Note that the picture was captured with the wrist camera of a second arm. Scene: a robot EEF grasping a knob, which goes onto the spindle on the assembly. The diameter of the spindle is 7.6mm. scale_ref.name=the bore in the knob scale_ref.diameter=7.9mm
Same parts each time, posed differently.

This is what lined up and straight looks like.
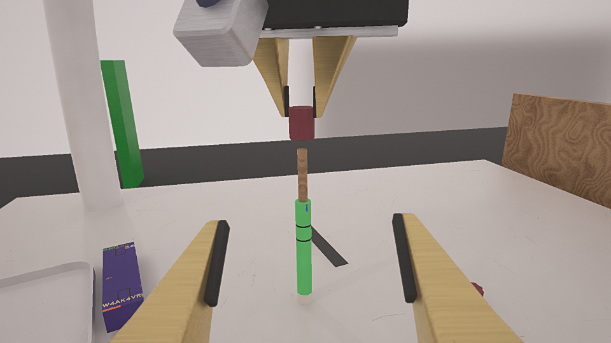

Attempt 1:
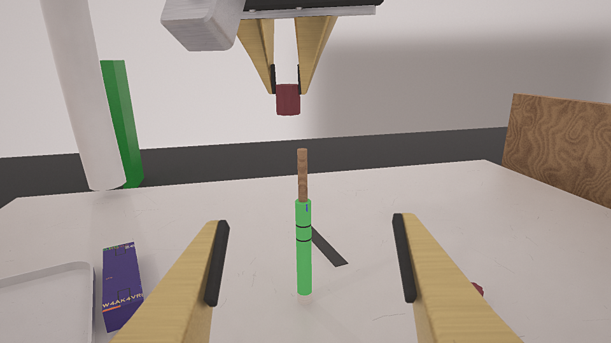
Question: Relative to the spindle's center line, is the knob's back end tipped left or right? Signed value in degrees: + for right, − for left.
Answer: 0
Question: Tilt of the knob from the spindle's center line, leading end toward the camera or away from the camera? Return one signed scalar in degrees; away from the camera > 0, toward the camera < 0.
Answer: 0
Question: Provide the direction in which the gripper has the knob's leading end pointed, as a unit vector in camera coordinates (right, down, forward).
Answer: [0.01, 0.95, 0.31]

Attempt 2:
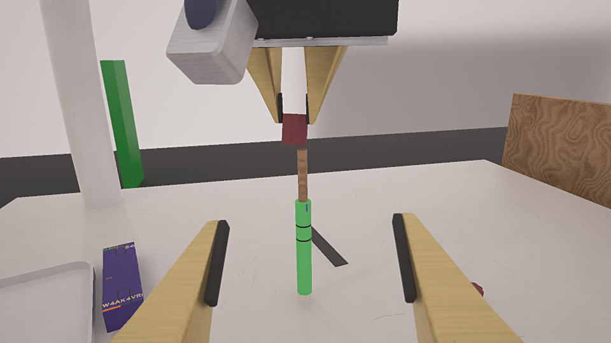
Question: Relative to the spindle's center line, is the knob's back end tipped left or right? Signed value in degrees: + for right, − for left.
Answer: 4
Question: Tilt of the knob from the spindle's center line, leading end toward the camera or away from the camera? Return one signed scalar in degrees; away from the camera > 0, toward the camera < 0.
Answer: -10
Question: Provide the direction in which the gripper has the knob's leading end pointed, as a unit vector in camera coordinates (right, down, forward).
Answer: [-0.05, 0.99, 0.14]

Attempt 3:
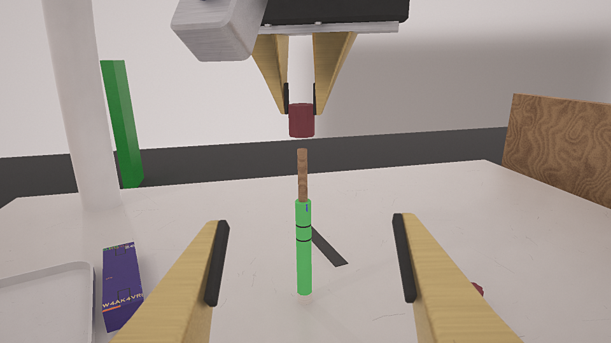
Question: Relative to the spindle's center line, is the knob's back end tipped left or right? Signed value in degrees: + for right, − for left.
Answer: 0
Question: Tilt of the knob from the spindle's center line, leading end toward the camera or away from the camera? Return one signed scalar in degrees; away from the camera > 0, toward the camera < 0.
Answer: 0
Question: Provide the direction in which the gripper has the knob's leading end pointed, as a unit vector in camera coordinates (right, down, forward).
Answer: [0.01, 0.95, 0.31]

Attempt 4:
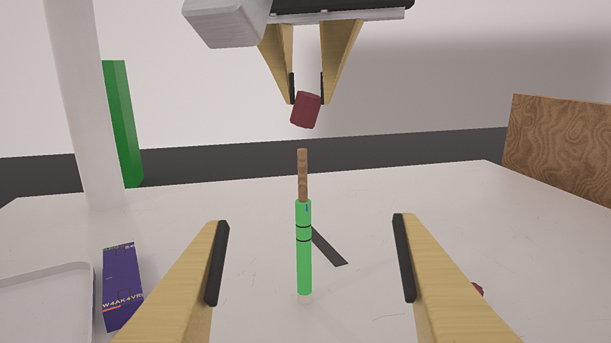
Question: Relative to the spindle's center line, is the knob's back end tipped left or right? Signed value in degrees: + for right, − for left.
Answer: 17
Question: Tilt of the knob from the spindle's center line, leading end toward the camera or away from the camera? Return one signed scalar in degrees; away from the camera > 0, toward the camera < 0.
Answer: 4
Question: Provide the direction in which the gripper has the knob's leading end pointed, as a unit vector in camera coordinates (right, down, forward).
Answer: [-0.27, 0.89, 0.36]

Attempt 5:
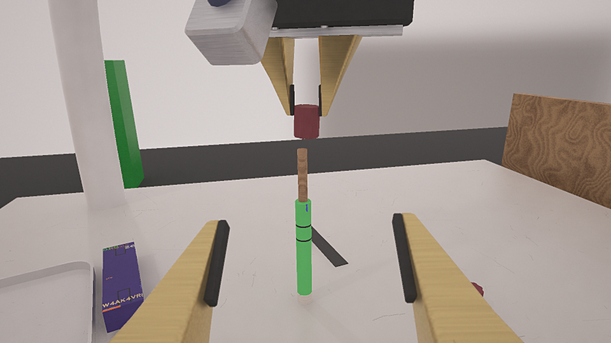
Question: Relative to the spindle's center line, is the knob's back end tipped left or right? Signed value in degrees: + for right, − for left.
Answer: 2
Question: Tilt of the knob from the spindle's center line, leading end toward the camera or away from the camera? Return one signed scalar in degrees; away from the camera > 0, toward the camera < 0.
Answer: 1
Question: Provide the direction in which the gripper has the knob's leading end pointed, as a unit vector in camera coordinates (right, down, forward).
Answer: [-0.03, 0.95, 0.32]
